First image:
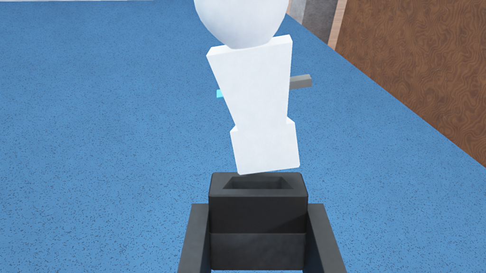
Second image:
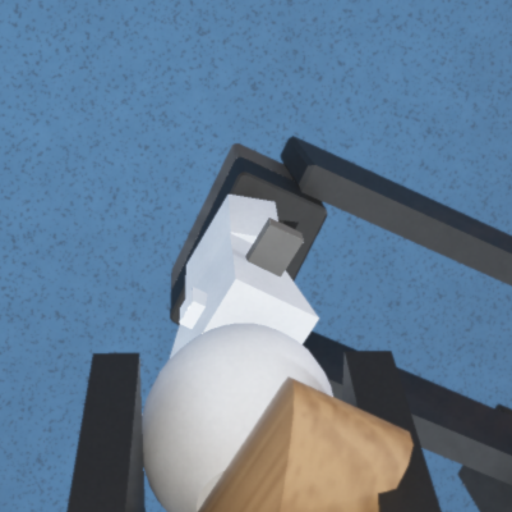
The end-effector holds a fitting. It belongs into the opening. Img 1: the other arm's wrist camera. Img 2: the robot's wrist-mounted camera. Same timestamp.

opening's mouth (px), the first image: (257, 182)
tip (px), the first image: (268, 165)
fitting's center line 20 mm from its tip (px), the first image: (258, 101)
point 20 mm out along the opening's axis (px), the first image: (258, 114)
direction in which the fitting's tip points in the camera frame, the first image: [0.17, 0.91, 0.38]
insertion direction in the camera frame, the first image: [0.00, 0.95, 0.33]
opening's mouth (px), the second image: (248, 266)
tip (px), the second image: (226, 237)
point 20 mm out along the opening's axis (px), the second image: (256, 310)
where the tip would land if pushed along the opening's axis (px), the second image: (225, 232)
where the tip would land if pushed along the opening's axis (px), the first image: (268, 174)
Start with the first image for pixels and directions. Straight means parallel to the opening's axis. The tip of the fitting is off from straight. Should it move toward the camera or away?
toward
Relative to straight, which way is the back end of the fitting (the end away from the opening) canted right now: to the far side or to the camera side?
Camera side
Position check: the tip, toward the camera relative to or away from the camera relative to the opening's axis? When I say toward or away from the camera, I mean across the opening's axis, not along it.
away
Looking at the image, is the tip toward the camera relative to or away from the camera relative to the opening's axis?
away
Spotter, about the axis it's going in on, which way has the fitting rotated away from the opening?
Clockwise
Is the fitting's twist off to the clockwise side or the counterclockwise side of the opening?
clockwise
